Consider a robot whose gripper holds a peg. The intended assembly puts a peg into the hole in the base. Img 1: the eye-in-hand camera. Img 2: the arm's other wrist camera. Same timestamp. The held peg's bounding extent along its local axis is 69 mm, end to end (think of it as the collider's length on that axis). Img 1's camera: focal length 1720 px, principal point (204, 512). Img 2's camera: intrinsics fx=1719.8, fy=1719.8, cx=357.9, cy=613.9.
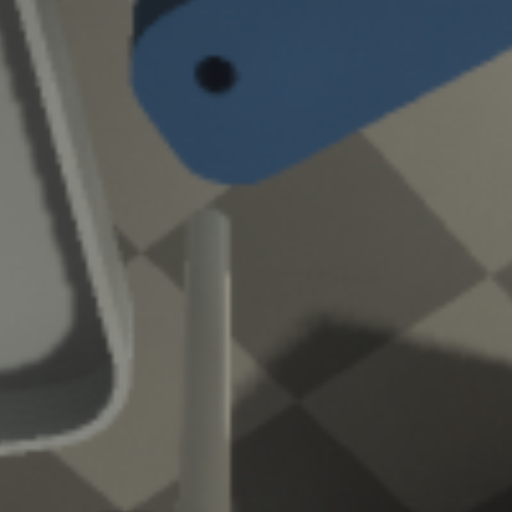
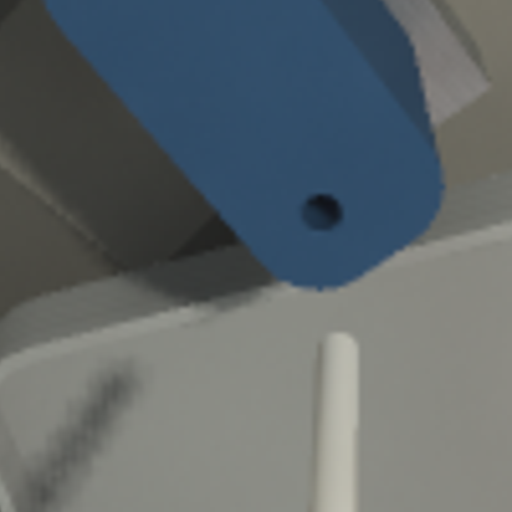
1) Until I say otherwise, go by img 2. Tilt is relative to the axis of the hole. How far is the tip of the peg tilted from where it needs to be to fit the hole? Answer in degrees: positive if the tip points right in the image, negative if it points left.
+4°
